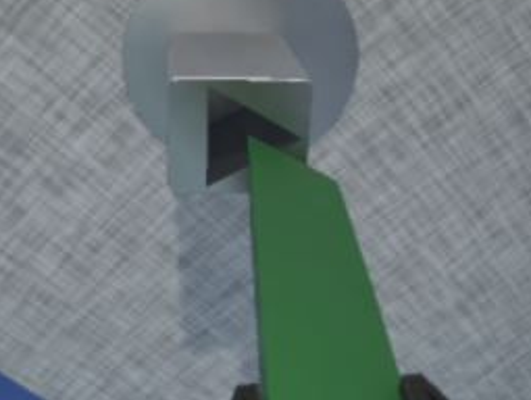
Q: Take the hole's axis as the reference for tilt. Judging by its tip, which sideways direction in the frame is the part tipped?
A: Right
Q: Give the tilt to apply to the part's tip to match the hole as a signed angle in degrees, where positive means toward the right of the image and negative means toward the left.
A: -3.2°
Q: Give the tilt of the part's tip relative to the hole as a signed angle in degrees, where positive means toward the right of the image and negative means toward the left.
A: +3.2°
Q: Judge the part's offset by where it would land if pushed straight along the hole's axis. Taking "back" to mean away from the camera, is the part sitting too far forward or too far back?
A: too far back
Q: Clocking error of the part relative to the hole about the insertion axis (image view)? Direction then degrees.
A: CCW 3.4 deg
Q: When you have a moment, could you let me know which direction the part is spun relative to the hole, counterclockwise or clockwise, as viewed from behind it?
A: Counterclockwise
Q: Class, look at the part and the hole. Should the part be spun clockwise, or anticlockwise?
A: clockwise
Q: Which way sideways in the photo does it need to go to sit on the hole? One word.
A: left
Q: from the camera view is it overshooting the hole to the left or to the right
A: to the right
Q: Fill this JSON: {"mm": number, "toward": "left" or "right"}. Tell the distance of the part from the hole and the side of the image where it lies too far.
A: {"mm": 8.8, "toward": "right"}
